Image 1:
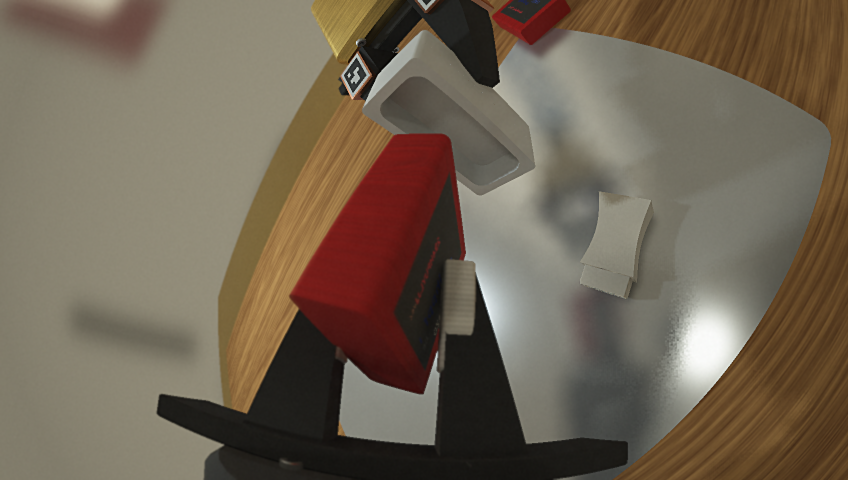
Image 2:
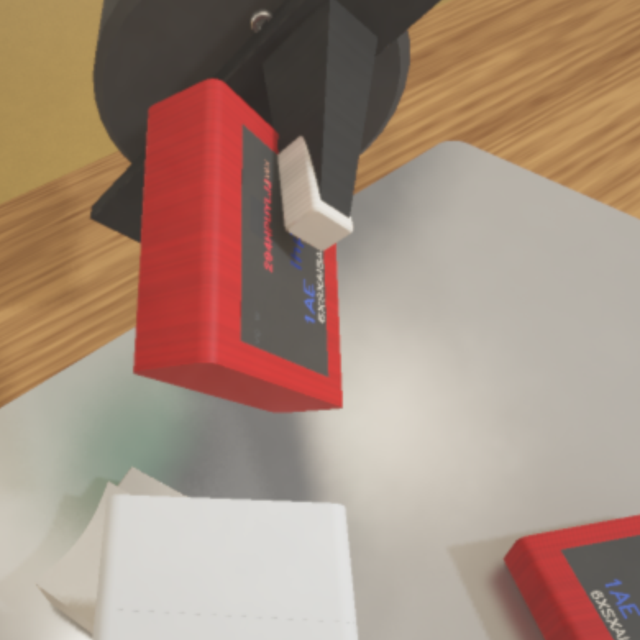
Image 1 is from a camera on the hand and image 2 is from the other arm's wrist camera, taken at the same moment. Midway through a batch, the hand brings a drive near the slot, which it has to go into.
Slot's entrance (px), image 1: [454, 137]
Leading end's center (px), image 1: [433, 203]
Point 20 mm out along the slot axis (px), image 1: [450, 179]
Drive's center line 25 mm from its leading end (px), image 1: [407, 267]
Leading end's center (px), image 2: [249, 392]
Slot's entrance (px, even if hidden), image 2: [217, 547]
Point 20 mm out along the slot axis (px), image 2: [218, 432]
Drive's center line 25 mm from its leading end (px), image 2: [249, 268]
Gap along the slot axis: 27.6 mm
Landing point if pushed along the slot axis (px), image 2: [252, 547]
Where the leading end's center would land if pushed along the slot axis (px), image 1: [441, 144]
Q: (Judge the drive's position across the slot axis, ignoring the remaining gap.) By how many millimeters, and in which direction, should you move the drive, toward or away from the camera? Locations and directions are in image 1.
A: 3.7 mm toward the camera
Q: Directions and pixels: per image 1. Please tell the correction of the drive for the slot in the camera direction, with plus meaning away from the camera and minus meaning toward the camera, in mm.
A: -3.7 mm
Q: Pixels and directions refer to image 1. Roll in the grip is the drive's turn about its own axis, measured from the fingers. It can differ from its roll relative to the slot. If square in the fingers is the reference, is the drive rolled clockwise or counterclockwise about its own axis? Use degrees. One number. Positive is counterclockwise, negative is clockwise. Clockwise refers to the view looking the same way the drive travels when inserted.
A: +13.5
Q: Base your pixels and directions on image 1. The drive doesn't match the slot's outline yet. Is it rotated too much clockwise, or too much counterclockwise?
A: It's rotated too much clockwise.
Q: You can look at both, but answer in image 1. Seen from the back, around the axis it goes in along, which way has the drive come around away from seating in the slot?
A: Clockwise
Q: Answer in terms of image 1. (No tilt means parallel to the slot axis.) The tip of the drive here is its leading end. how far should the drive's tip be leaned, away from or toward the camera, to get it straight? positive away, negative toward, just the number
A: -8.6°
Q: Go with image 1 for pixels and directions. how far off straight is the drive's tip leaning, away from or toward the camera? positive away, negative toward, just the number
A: +8.6°
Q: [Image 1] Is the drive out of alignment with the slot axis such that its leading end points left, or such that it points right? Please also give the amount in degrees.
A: Right, 10.4°
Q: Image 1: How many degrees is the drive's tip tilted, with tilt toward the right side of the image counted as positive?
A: 10.4°
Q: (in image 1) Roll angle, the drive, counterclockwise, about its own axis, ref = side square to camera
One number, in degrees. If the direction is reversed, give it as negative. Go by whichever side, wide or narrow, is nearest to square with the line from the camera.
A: +25.3
